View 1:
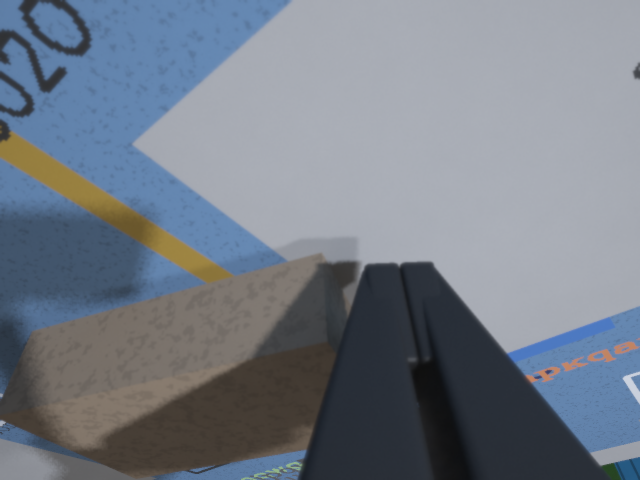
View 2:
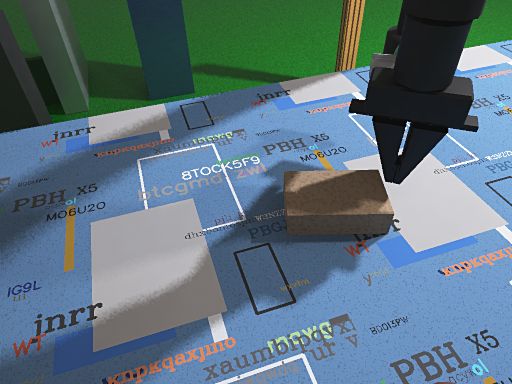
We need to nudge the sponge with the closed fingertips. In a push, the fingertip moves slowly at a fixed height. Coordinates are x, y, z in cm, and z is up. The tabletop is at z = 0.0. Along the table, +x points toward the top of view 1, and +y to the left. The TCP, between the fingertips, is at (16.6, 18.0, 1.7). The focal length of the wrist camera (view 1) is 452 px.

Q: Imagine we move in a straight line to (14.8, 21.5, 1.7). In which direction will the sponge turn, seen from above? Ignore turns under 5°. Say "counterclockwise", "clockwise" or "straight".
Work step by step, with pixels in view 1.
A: The push goes from (394, 287) to (256, 332).
In view 1, it goes mostly left.
The center of mass is at (214, 383). Projected to the push's height, it's at (213, 392).
The push's line passes above the center of mass.
Pushing left, above the center of mass, turns it counterclockwise.
Answer: counterclockwise
